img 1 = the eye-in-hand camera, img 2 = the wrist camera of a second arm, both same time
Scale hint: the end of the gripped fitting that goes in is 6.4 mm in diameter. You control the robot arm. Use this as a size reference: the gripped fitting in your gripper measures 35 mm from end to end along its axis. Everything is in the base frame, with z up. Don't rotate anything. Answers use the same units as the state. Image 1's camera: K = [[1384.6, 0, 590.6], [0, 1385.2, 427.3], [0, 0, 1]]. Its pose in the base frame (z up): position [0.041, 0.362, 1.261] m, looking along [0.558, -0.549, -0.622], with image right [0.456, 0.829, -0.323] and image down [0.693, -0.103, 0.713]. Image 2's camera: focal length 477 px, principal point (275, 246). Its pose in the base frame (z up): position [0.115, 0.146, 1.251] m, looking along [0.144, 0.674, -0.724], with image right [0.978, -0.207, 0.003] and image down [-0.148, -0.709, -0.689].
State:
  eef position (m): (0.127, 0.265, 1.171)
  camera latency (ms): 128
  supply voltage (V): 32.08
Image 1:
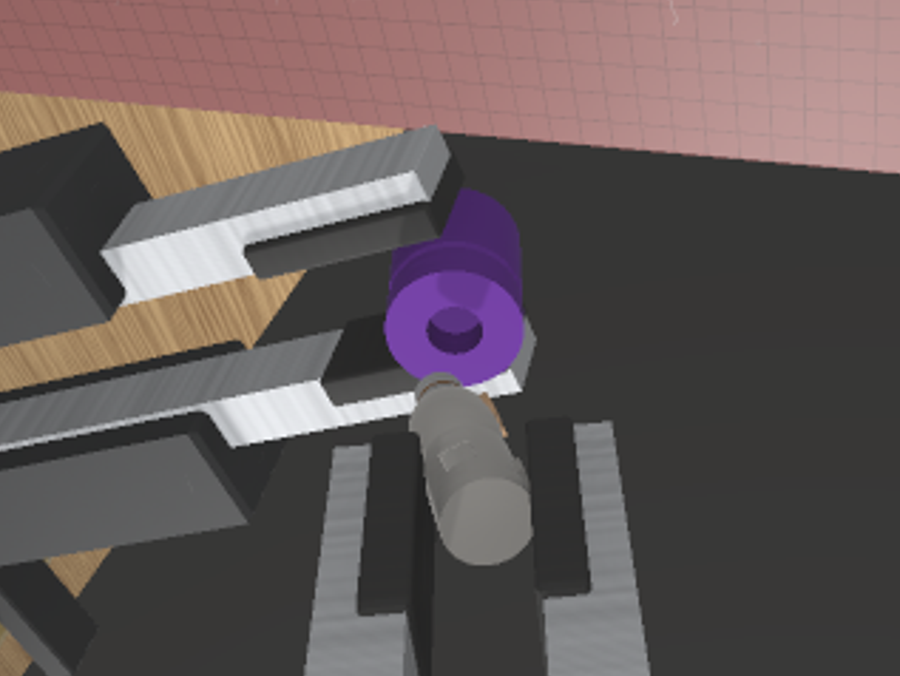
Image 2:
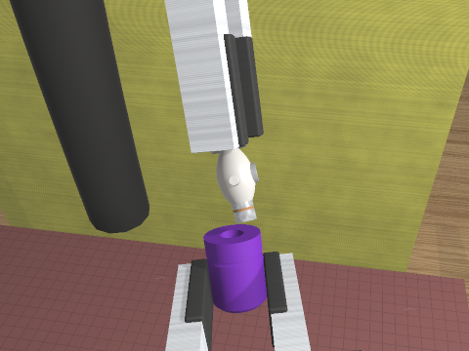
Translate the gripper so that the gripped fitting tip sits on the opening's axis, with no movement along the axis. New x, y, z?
(0.123, 0.269, 1.169)
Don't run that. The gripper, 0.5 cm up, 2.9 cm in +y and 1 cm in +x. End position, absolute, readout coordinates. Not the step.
(0.137, 0.294, 1.176)
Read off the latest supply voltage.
32.08 V
